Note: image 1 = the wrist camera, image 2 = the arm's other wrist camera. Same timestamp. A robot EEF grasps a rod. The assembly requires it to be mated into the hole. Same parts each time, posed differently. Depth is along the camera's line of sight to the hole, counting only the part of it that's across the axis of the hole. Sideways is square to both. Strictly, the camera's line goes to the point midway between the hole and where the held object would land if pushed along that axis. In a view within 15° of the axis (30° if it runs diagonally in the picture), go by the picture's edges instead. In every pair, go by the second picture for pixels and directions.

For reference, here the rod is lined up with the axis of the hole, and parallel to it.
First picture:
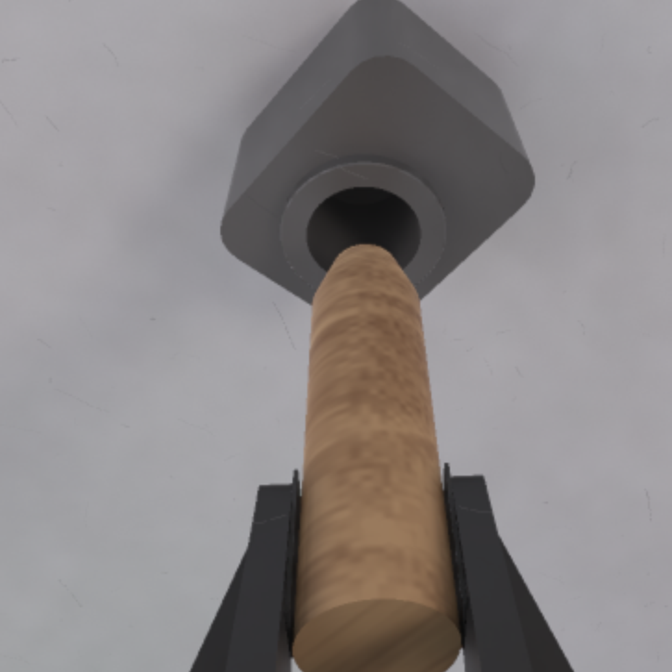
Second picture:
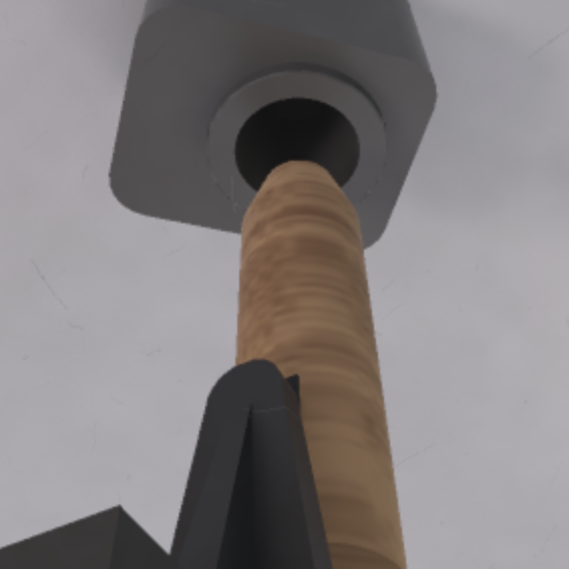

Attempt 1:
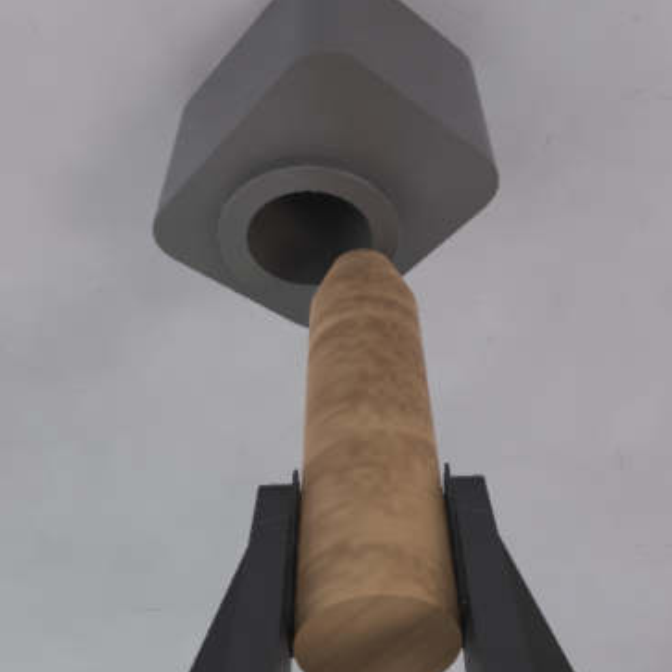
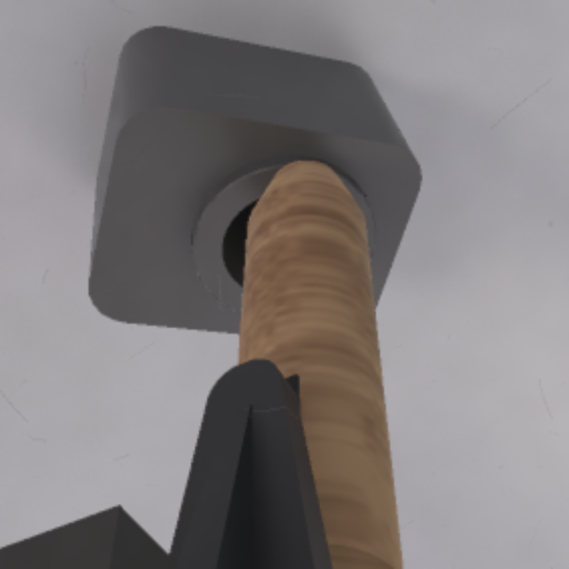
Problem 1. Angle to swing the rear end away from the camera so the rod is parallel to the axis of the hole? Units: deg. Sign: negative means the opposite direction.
-2

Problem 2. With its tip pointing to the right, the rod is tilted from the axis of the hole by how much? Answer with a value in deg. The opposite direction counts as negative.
9

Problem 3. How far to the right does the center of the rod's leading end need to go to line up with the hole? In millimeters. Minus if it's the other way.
-6.9
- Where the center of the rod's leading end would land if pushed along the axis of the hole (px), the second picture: (305, 186)

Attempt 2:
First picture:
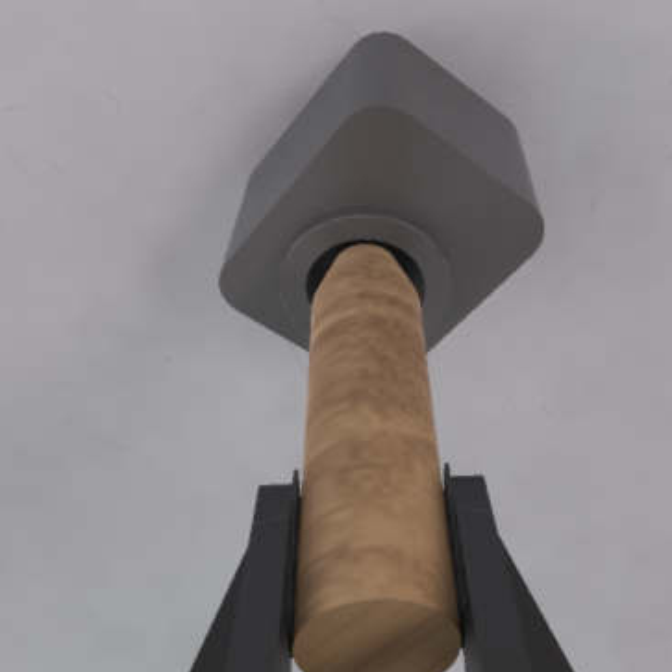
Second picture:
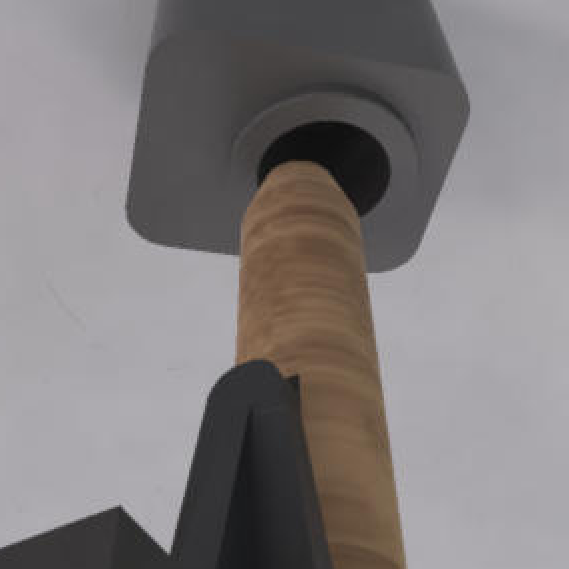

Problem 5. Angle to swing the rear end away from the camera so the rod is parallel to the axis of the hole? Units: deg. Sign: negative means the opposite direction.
3

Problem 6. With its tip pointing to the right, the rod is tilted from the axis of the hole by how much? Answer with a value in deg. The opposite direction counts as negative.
1

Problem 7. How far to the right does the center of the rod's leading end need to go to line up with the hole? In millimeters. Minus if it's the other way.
5.2
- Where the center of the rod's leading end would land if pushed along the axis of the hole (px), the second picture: (298, 187)

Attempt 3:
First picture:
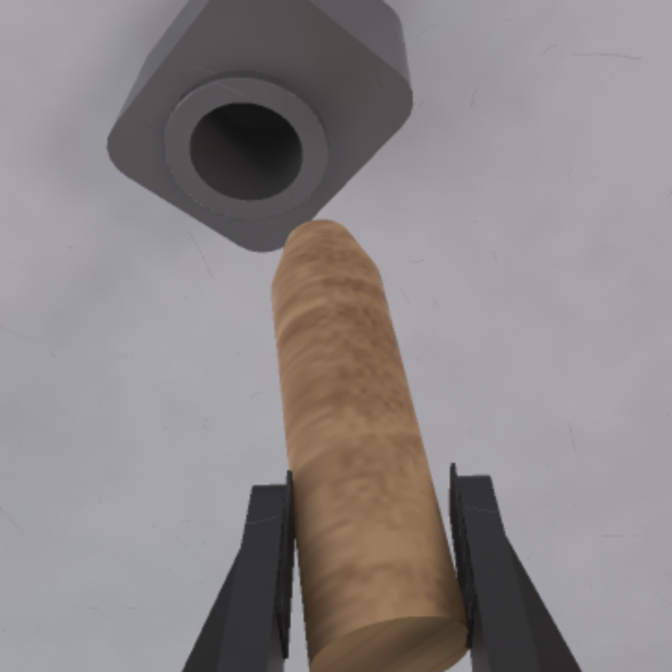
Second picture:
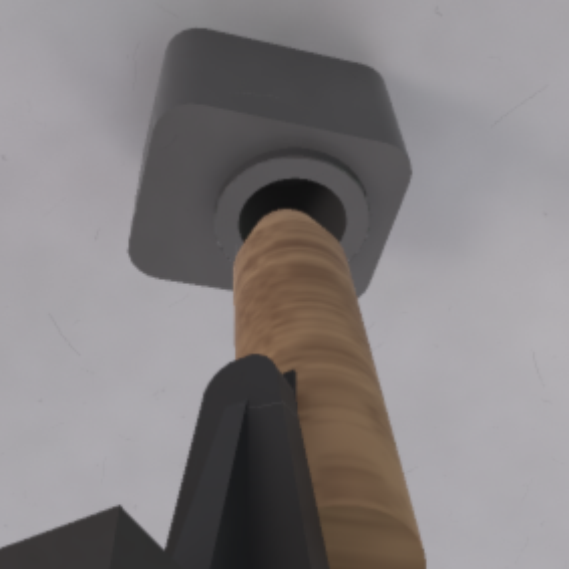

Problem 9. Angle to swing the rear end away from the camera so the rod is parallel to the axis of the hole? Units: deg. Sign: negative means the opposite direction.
9

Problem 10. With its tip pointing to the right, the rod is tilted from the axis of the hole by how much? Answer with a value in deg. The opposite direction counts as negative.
-2

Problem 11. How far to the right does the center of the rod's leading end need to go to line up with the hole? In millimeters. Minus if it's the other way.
1.8
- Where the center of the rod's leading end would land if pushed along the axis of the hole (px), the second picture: (279, 161)

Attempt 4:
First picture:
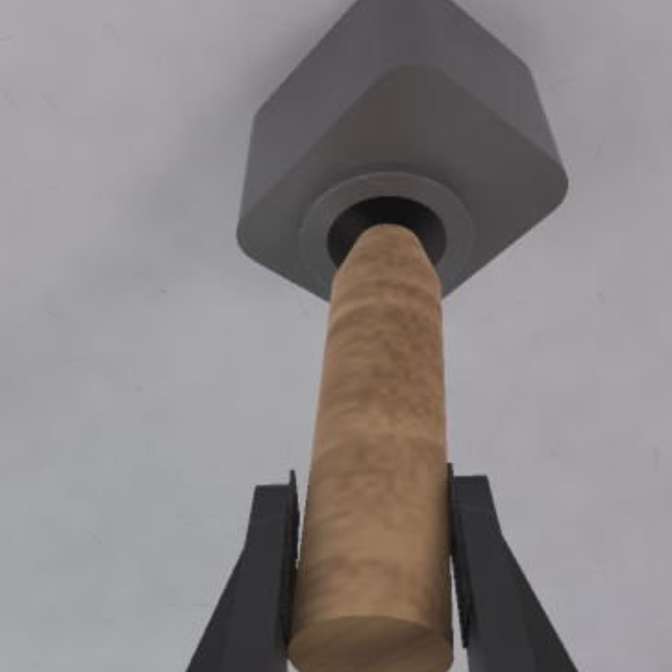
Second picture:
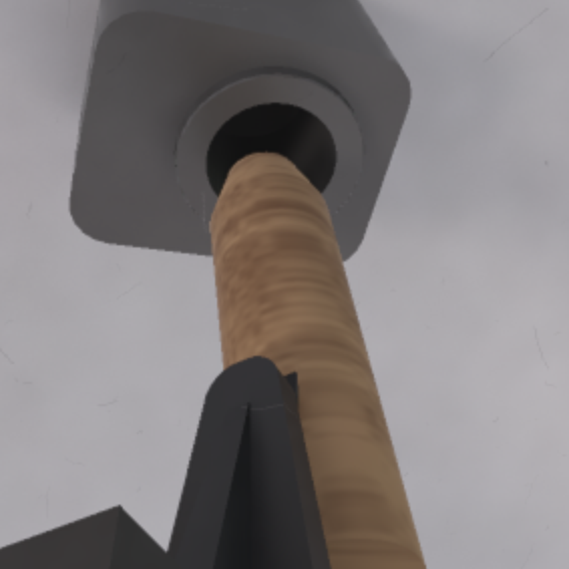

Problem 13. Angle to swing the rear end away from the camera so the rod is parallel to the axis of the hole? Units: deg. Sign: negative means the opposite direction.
-5

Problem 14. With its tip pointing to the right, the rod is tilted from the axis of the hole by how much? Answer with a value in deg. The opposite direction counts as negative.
2

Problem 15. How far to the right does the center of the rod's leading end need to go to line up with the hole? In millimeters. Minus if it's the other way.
2.7
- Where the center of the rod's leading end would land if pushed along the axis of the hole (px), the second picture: (259, 168)

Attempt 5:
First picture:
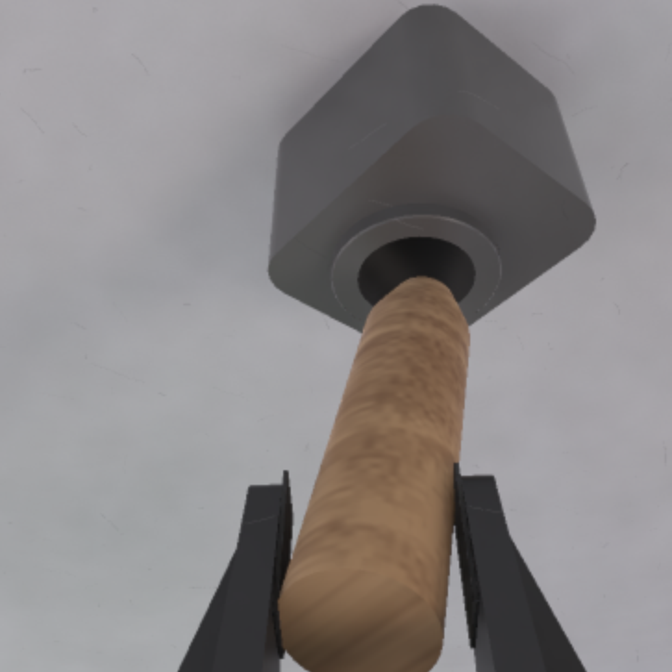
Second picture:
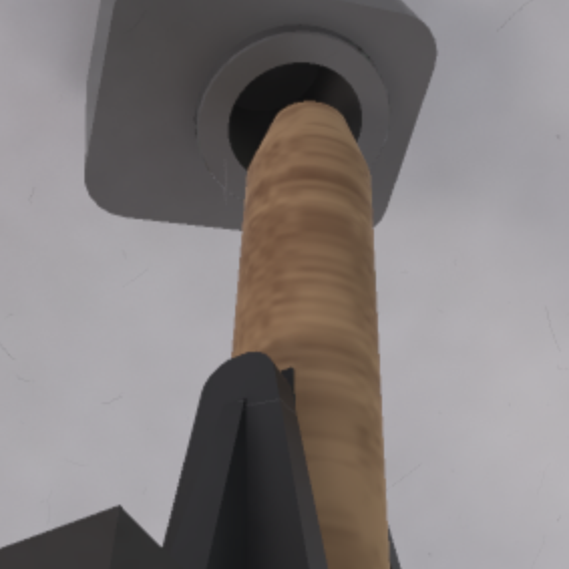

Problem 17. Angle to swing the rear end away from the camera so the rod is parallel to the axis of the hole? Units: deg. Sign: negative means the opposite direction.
-12

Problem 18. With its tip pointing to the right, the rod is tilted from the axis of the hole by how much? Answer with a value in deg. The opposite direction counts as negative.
18

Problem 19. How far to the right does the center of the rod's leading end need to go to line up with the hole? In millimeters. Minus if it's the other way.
-2.0
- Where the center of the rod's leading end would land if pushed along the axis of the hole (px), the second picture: (303, 116)
